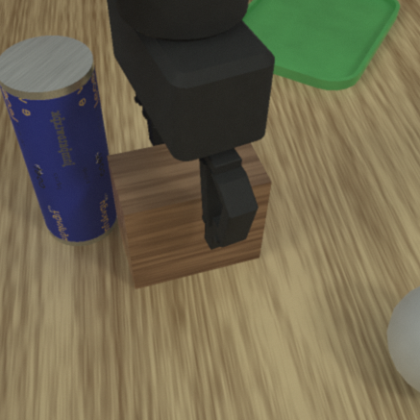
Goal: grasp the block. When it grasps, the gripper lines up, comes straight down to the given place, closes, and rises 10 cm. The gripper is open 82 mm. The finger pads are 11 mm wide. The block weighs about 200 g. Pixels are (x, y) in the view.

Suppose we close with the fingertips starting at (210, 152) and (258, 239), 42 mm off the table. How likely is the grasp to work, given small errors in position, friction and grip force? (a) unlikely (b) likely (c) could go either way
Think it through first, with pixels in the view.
Way in: clear.
The fingers overlap it by 36 mm from their tips.
Width at the pads: 49 mm
Once gripped, the pads press on it head-on.
Weight: about 200 g
Center of mass: (188, 210), 32 mm horizontally from the middle of where it's gripped
The pads can hold that.
Answer: b
